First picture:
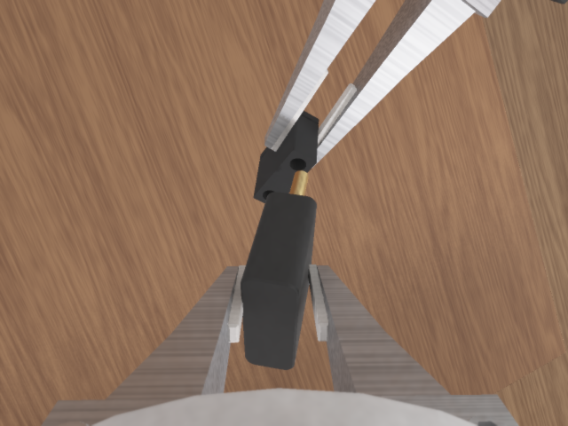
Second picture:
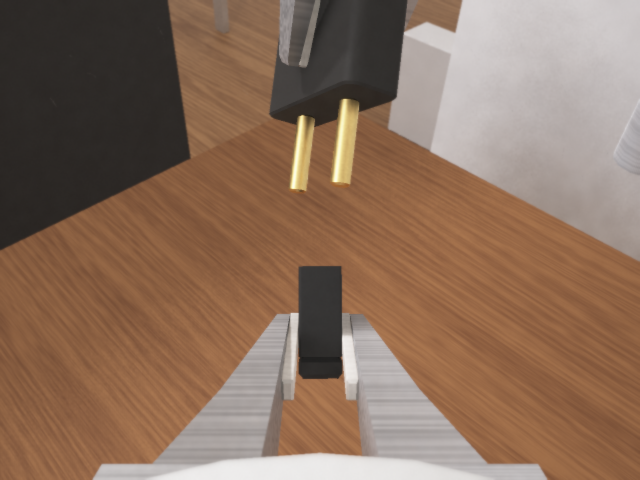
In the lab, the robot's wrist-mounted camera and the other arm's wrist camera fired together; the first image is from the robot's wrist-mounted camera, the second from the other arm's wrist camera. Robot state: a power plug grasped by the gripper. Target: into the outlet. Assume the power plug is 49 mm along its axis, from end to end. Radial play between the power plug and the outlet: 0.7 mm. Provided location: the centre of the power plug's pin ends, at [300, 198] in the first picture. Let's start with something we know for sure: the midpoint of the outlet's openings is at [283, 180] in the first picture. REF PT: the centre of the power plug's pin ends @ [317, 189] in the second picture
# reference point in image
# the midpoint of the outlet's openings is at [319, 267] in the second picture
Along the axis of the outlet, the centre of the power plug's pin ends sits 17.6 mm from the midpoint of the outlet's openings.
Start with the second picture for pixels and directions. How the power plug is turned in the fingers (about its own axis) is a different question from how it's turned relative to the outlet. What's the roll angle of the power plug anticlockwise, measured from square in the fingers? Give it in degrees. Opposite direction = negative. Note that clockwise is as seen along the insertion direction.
-1

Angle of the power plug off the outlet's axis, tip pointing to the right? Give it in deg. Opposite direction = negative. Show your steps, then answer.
Tip at [317, 189]
30 mm back along its center line: [332, 62]
If it were straight, that would be at [316, 61]
The difference has a component of 15.7 px to the right
At about 4.3 px/mm, that's 15.7 / 4.3 = 3.7 mm
Its back end leans asin(3.7 / 30) = 7° that way, so its tip points to the left
So: -7

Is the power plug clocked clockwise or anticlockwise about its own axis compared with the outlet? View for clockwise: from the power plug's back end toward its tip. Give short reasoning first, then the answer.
Across its tip, its midline runs from [309, 187] to [324, 191]
Matched to the outlet, that would run from [308, 188] to [326, 190]
So it's rolled about 31° anticlockwise
So: Anticlockwise

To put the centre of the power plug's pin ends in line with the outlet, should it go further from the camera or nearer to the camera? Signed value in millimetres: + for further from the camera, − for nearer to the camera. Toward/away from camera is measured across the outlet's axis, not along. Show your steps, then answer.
The second picture: tip at [317, 189], outlet at [319, 267]
The first picture: tip at [300, 198], outlet at [283, 180]
Let g be the gap along the axis, d the offset away from the second picture's camera, and s the offset to the right in the second picture
s ≈ -0.5 mm
In the second picture it looks 17.8 mm out along the axis: 1.0 g - 0.02 d = 17.8
In the first picture it looks 4.9 mm out along the axis: 0.7 g + 0.64 d - 0.33 s = 4.9
Solving: g = 17.6 mm, d = -11.8 mm
So: 11.8

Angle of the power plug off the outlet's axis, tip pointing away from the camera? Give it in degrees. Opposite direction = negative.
0

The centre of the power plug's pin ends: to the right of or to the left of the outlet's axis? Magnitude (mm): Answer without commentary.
0.5 mm left
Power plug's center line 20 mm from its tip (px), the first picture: [289, 244]
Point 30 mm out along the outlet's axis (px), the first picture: [276, 246]
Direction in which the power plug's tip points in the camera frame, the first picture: [0.18, -0.68, 0.71]
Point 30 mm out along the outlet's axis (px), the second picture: [318, 148]
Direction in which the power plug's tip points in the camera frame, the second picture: [-0.12, 0.99, -0.07]
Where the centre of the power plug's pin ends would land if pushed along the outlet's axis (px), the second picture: [317, 266]
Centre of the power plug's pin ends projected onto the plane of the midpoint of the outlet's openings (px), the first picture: [303, 161]

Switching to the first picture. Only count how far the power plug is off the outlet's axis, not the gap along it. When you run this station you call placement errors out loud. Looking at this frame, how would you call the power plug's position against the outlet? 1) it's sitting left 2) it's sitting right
2

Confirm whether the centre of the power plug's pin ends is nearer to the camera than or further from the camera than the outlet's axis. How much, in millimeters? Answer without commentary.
10.2 mm nearer
